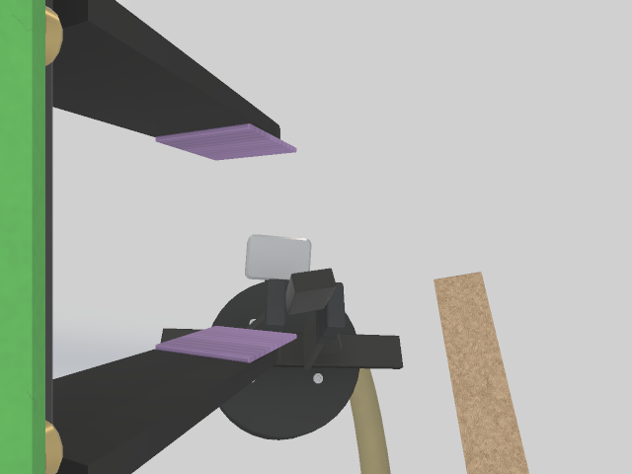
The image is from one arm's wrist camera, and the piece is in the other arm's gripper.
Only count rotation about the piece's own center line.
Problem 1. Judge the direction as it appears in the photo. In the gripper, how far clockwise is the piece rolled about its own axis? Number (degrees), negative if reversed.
-12

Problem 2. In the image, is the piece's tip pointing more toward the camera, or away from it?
toward

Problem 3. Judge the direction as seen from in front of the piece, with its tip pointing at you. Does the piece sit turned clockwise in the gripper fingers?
no

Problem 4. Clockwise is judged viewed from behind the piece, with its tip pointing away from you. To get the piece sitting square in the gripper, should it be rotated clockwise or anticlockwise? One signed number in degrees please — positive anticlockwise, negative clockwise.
12
